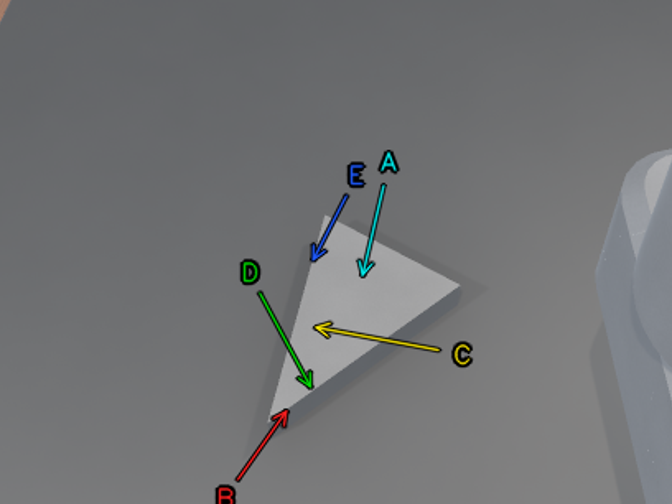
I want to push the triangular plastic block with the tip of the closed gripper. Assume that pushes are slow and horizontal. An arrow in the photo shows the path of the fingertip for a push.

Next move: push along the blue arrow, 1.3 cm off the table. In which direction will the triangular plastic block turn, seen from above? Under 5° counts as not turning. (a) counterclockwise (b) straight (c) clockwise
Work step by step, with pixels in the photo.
The push goes from [346, 195] to [313, 259].
In the photo, it goes mostly down.
The center of mass is at [352, 313].
The push's line passes left of the center of mass.
Pushing down, left of the center of mass, turns it counterclockwise.
Answer: a
